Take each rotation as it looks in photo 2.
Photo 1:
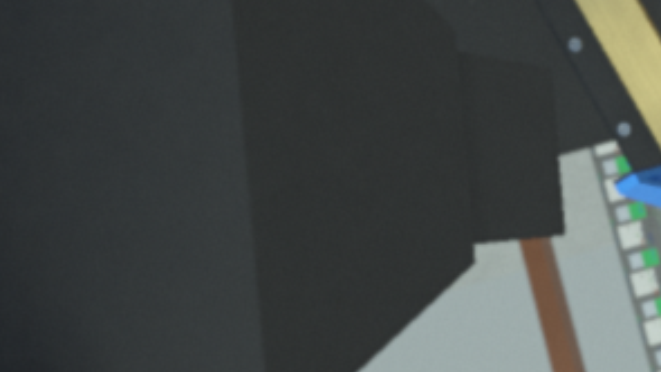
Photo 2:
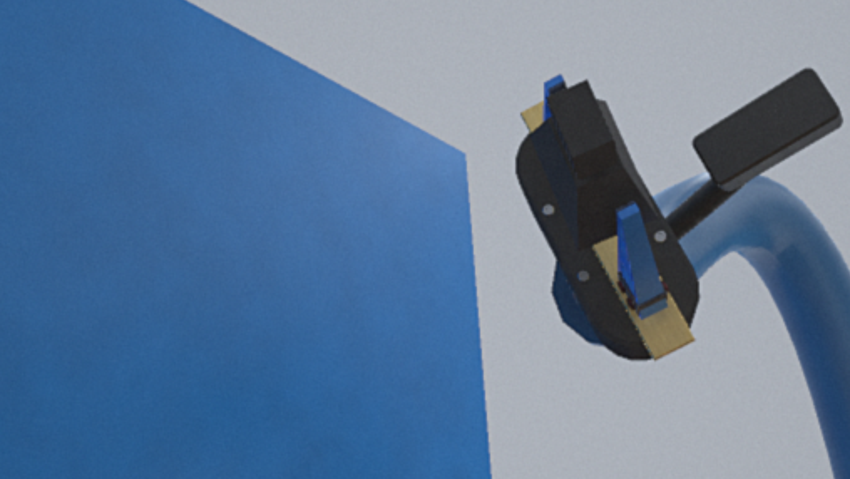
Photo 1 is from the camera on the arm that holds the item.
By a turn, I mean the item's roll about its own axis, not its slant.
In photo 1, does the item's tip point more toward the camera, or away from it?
away
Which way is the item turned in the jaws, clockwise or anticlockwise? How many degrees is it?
5° clockwise
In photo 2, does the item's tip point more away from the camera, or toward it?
toward
